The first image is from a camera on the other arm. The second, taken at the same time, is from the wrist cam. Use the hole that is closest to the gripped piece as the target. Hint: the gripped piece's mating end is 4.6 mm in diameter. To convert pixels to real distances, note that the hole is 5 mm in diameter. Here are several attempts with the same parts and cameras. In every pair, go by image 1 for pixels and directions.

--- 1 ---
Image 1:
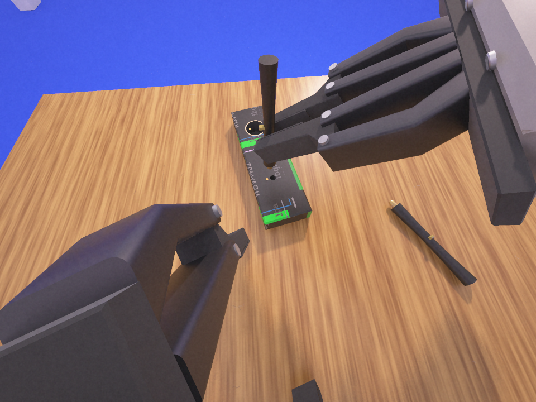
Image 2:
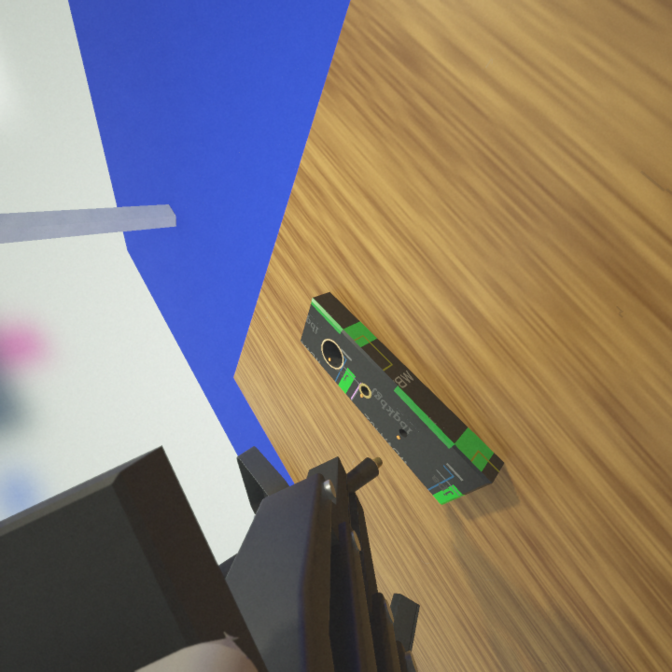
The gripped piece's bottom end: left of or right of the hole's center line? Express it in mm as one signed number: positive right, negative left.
-3
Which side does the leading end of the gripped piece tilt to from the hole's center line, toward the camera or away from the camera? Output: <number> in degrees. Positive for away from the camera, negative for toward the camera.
-5
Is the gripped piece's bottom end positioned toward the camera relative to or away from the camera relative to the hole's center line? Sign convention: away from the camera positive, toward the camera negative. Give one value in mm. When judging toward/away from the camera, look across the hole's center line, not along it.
-3
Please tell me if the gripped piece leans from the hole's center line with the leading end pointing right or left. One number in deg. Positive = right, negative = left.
-1
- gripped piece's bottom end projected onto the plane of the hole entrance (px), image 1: (270, 180)

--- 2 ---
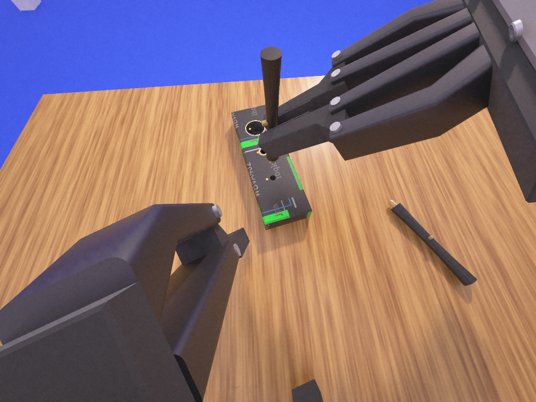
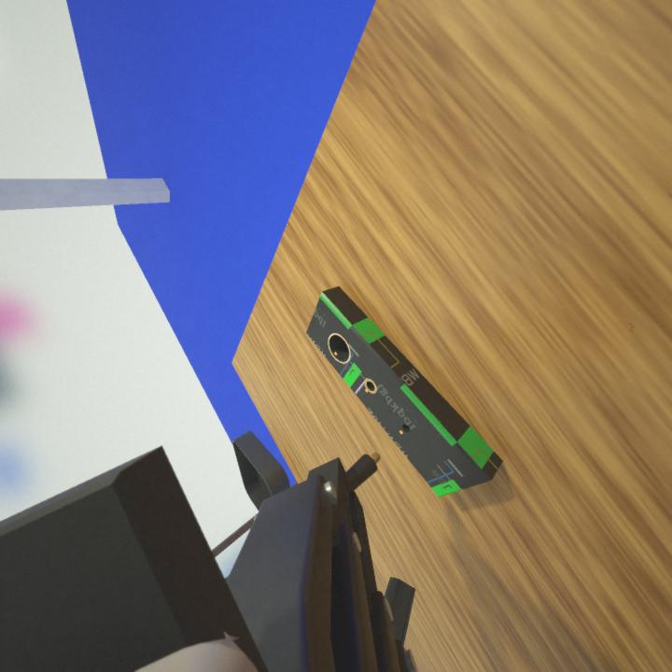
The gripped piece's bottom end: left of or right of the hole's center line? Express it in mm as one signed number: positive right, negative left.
0
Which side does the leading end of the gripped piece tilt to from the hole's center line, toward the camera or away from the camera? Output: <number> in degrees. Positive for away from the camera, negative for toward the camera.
0
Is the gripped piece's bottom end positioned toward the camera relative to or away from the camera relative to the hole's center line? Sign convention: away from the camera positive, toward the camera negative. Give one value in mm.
0
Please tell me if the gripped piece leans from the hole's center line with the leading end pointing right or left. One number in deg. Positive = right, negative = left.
0
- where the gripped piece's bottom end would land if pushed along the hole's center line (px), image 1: (273, 177)

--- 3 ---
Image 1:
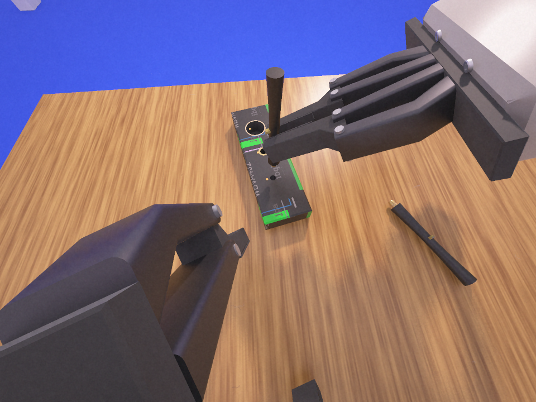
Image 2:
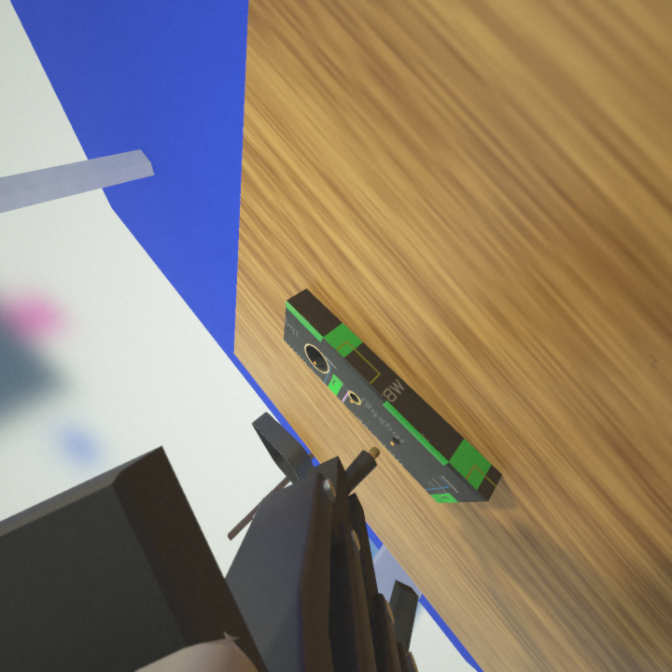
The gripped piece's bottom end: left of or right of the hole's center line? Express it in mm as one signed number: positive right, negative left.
1
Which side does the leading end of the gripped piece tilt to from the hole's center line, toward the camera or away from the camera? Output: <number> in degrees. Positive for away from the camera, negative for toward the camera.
-2
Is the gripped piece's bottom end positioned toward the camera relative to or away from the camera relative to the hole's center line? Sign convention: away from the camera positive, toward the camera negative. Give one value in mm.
5
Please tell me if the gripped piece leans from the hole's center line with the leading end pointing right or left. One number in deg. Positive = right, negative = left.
-1
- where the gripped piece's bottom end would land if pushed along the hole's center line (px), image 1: (273, 172)

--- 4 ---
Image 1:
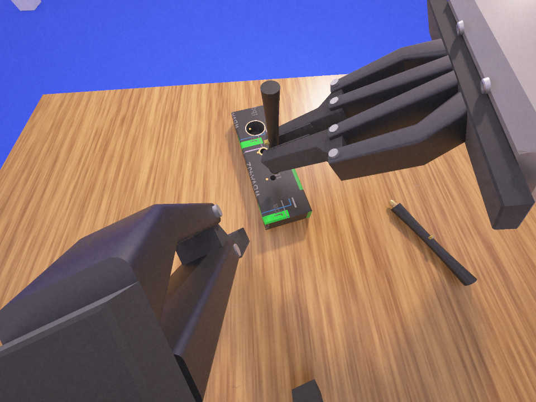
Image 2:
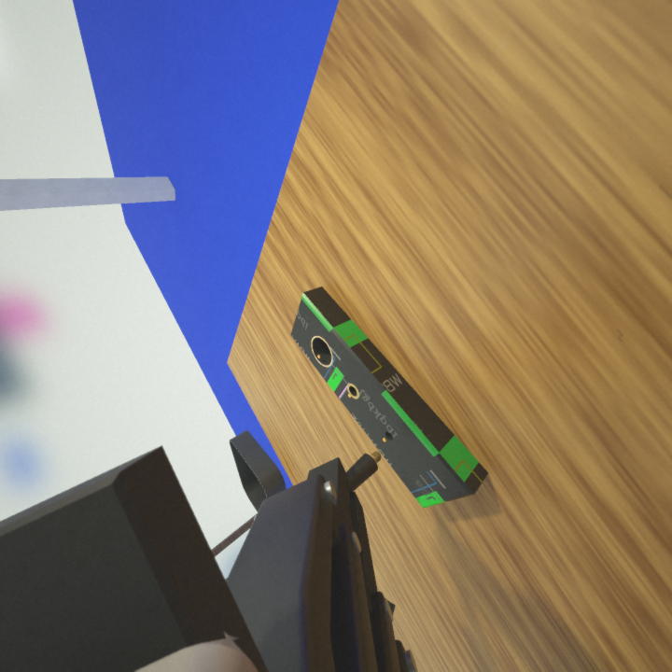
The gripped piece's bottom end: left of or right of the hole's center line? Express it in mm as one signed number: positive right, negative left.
2
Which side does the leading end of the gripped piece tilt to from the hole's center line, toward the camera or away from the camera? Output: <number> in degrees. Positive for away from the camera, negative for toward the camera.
2
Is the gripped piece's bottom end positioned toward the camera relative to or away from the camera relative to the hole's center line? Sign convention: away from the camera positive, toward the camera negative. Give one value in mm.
-2
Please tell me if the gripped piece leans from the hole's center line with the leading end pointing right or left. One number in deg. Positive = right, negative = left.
2
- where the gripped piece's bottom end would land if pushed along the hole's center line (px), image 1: (275, 180)

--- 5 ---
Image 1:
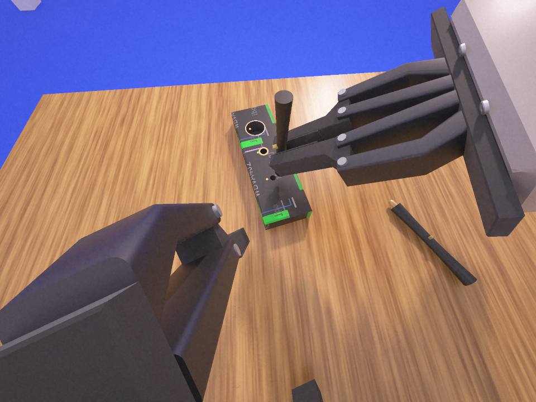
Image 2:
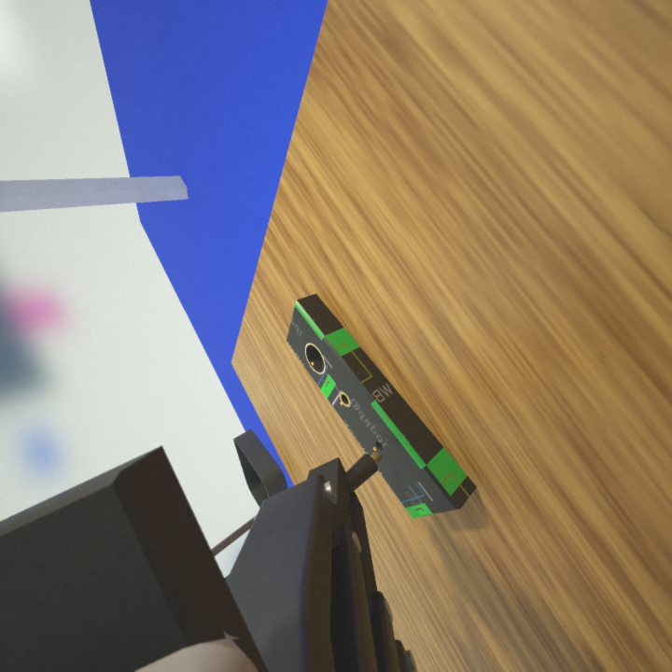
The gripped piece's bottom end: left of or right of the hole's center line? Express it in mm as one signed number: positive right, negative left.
6
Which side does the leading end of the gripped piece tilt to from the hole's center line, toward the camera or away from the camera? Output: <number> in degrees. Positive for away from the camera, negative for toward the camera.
2
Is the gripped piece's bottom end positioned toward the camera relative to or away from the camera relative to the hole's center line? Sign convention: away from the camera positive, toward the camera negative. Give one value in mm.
-1
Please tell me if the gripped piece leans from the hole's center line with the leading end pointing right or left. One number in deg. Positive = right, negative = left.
0
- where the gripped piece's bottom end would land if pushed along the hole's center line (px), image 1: (280, 179)

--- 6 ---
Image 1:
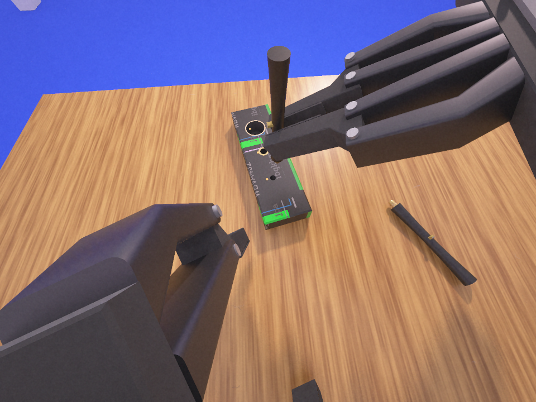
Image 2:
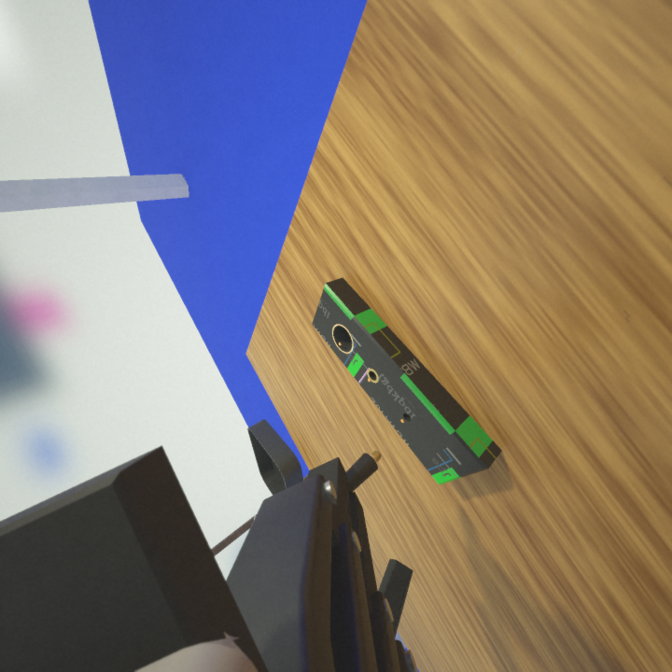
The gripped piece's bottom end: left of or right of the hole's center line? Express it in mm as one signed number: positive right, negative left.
3
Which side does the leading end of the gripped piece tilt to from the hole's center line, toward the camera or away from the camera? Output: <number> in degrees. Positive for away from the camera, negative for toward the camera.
3
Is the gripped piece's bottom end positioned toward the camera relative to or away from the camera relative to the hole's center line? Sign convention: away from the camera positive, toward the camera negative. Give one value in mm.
-4
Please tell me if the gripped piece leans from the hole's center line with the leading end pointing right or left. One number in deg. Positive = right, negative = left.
0
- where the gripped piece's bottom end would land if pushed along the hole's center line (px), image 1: (277, 181)
